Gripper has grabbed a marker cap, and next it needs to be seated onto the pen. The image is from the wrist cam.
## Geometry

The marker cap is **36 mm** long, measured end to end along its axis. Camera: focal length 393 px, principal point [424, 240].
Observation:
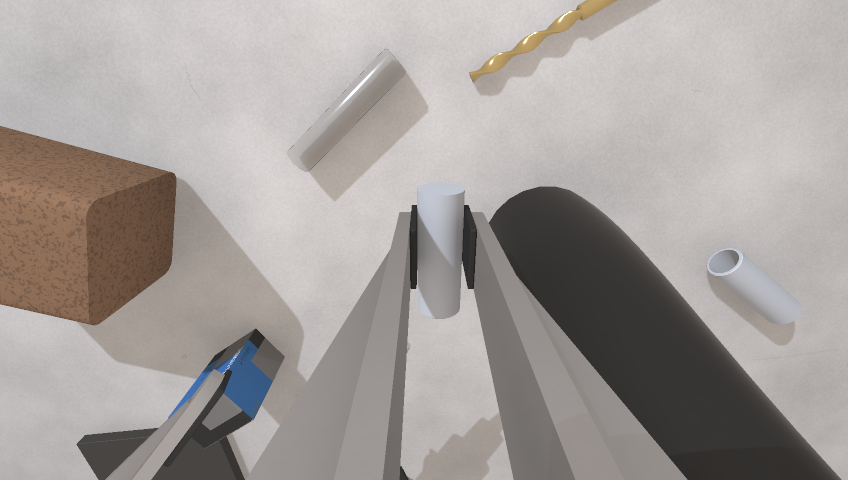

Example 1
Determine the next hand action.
Tilt the marker cap's rear end 28° right and 12° away from the camera, pivoting on its leading end. Shift the marker cap 1.5 mm left and 4.0 mm toward the camera. Then slide it straight on.
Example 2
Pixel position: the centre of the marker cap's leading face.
[438, 307]
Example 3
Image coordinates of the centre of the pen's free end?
[406, 344]
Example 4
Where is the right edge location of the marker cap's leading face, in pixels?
[458, 312]
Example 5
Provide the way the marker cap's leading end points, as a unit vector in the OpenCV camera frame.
[0.00, 0.92, 0.39]
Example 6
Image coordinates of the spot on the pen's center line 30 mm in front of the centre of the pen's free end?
[460, 266]
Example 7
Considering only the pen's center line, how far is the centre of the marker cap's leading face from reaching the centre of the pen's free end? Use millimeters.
14.1 mm
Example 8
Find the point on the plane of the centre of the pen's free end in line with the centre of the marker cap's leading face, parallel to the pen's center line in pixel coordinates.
[415, 341]
